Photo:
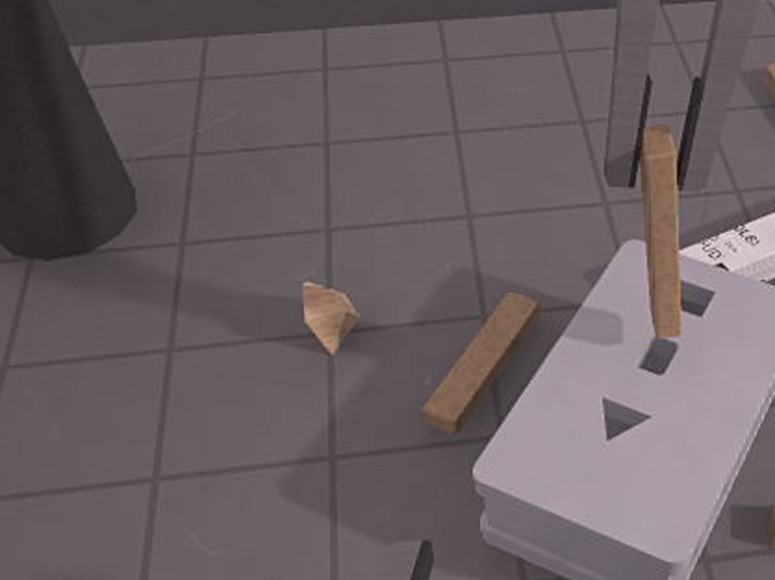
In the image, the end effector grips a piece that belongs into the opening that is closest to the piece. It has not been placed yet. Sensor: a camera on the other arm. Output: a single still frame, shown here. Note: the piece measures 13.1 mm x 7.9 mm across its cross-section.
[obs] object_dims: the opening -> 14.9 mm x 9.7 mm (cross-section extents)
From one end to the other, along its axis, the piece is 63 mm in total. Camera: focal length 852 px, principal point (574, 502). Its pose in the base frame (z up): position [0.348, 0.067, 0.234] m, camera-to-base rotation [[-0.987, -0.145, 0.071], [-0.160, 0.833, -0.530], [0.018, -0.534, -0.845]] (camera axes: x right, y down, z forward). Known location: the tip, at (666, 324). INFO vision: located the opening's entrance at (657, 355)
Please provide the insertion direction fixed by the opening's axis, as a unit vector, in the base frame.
[0.00, 0.00, -1.00]
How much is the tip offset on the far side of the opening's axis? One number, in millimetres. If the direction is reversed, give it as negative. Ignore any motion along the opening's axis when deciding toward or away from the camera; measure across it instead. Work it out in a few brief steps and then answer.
Tip at (666, 324), opening at (657, 355)
Gap along the axis ≈ 8.1 mm
Pushed straight in, it lands at (663, 342)
Its miss has a component of 13.5 px away from the camera
Scale that way ≈ 2.38 px/mm
Offset = 13.5 / 2.38 = 5.7 mm
Answer: +5.7
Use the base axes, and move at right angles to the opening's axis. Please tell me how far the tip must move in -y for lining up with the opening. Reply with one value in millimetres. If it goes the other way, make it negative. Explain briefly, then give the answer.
Move right ≈ -1.2 mm, along [-1.00, 0.00, 0.00]
Move away from the camera ≈ -5.7 mm, along [0.00, -1.00, 0.00]
y: -1.2 × 0.0 + -5.7 × -1.0 = 5.7 mm
Answer: -5.7
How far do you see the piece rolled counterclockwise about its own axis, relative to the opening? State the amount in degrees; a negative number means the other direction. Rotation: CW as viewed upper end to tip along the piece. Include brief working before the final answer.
Across its tip, its midline runs from (655, 325) to (676, 322)
Matched to the opening, that would run from (656, 321) to (675, 326)
So it's rolled about 32° counterclockwise
Answer: +32
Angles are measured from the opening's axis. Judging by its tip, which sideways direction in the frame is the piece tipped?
Right
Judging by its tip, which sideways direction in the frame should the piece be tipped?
Left
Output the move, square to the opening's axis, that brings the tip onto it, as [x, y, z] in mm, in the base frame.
[1.3, 5.7, 0.0]
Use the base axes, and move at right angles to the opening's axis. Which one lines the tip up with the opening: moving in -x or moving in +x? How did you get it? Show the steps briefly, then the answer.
Move right ≈ -1.2 mm, along [-1.00, 0.00, 0.00]
Move away from the camera ≈ -5.7 mm, along [0.00, -1.00, 0.00]
x: -1.2 × -1.0 + -5.7 × 0.0 = 1.2 mm
Answer: +x
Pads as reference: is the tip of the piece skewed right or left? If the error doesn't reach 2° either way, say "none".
Right
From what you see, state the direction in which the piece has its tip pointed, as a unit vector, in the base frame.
[-0.14, -0.01, -0.99]
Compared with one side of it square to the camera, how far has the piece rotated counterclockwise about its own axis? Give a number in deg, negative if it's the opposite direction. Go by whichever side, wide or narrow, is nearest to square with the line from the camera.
+7
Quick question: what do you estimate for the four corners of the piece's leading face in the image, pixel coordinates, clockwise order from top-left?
(652, 312), (673, 309), (679, 335), (658, 339)
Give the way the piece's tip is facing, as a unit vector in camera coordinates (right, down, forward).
[0.13, 0.54, 0.83]
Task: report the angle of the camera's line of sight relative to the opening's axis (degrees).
43°
